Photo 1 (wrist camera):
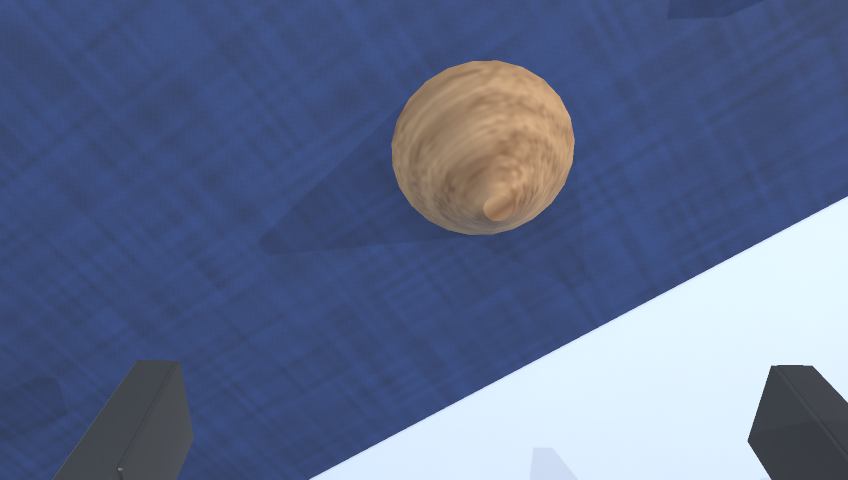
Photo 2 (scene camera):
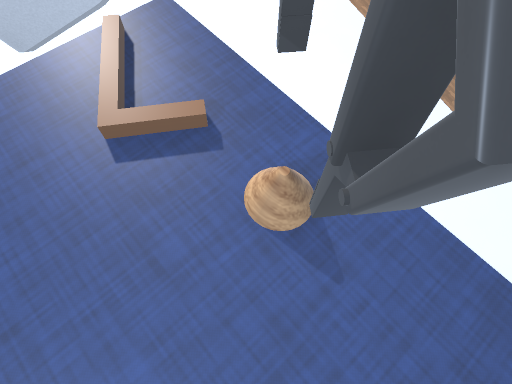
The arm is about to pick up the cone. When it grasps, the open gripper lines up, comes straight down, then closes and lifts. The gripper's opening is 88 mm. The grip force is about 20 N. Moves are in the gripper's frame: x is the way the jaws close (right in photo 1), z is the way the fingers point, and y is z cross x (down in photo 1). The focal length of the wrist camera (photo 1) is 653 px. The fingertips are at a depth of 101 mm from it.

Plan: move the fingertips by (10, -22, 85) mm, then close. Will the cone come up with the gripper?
No.

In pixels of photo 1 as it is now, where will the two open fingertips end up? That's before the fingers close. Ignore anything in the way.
(319, 108) and (664, 113)

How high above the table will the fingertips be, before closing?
25 mm
